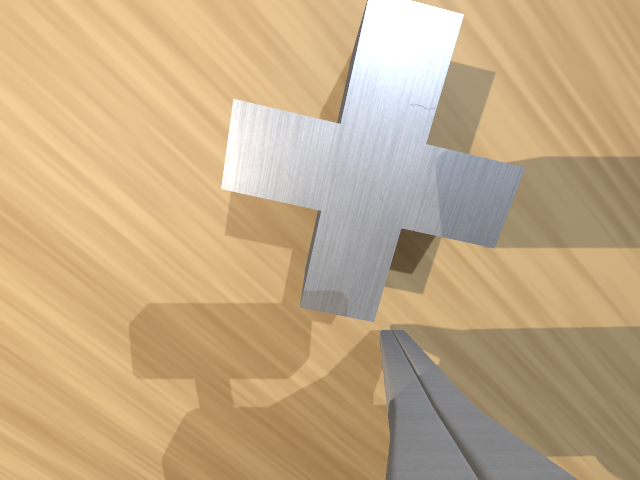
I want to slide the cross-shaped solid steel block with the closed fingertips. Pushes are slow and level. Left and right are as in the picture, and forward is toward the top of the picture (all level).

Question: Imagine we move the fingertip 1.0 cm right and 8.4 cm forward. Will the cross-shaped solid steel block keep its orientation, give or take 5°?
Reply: No

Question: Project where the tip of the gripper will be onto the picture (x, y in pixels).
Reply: [435, 111]

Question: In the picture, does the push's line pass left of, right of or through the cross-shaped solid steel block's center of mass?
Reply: Right of it

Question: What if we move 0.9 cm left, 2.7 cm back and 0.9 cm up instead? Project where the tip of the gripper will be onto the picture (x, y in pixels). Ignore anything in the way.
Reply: [370, 406]

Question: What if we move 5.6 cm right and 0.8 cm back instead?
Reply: [526, 352]

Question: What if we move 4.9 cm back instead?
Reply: [383, 431]

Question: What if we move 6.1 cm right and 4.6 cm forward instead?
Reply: [565, 221]
